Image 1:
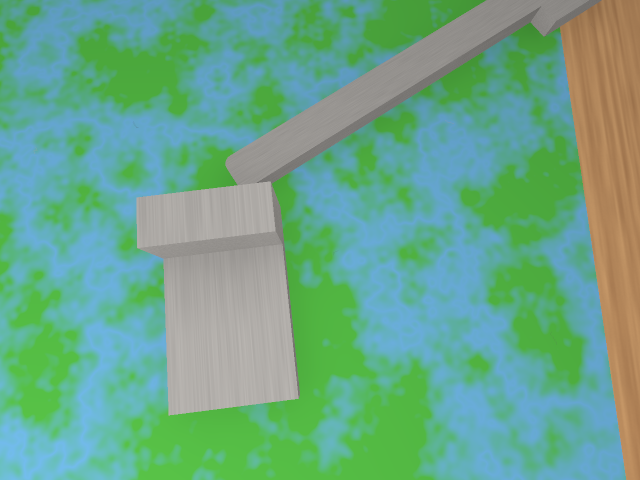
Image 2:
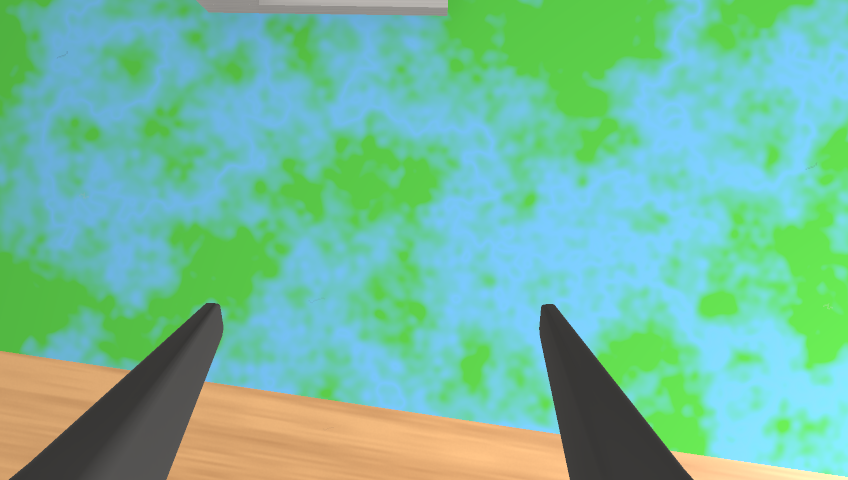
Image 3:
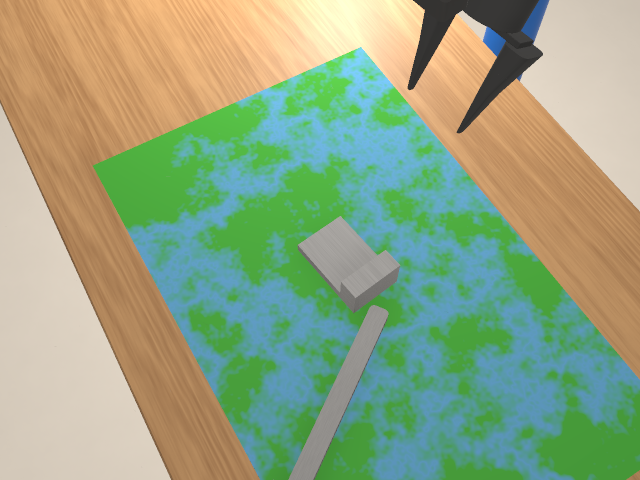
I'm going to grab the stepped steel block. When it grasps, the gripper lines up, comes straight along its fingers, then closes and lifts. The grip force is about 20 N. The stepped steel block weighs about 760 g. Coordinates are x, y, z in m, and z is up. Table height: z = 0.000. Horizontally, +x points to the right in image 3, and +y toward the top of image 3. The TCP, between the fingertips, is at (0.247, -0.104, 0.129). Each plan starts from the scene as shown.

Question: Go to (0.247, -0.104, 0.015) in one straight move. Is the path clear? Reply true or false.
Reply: true

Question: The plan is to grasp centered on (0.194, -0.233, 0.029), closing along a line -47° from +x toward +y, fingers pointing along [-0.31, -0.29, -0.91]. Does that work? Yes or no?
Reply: Yes

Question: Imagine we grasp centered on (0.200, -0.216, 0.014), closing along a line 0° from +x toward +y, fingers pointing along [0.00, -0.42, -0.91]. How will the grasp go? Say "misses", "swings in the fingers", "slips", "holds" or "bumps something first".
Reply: slips
